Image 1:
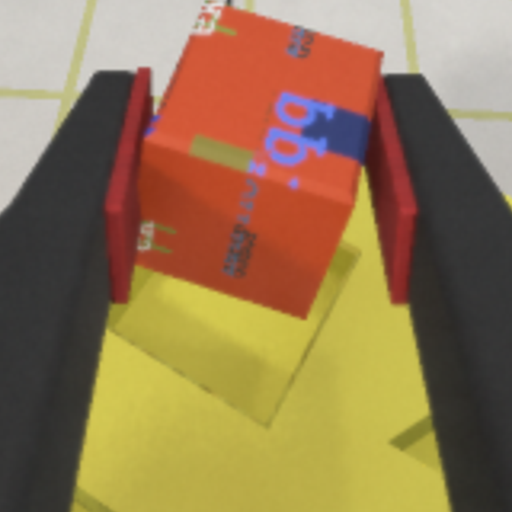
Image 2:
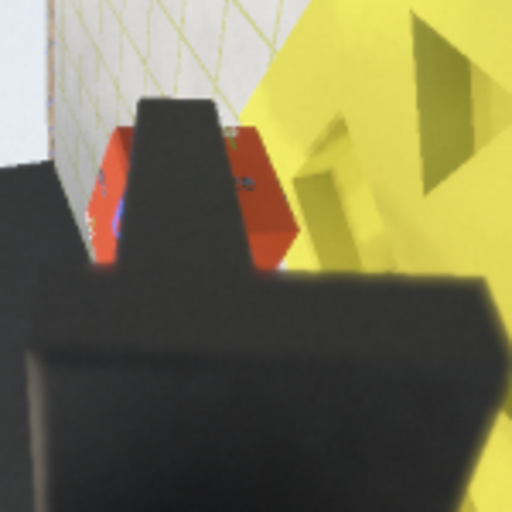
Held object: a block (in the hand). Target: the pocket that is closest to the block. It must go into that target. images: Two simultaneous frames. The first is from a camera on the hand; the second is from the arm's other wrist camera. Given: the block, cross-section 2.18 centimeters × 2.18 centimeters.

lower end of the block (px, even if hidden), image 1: (239, 217)
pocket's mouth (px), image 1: (230, 282)
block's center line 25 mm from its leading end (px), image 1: (273, 91)
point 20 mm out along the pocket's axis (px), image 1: (230, 202)
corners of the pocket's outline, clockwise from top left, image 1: (201, 171), (356, 252), (265, 421), (95, 315)
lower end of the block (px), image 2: (257, 218)
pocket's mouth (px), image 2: (335, 217)
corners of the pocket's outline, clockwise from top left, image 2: (340, 114), (394, 263), (330, 310), (287, 179)
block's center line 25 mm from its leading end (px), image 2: (114, 225)
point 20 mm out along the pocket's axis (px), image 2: (226, 236)
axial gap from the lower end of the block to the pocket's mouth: 14 mm
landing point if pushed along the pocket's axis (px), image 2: (331, 206)
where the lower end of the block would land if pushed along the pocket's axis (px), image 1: (237, 271)
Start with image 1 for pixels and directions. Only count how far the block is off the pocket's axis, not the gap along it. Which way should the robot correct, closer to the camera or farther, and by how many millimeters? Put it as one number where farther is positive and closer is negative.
-2 mm
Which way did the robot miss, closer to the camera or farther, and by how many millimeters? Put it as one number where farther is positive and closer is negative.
+2 mm
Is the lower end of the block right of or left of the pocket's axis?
right
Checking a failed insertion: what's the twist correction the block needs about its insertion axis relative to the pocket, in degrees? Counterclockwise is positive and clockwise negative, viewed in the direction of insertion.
-16°
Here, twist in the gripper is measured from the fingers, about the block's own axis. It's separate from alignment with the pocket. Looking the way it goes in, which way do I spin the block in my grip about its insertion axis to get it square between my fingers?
Counterclockwise
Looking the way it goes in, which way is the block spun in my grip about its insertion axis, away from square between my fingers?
Clockwise
